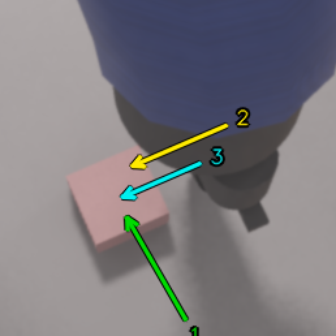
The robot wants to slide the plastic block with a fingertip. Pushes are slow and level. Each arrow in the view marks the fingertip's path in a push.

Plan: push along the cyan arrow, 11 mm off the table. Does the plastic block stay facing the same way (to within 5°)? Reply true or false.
true
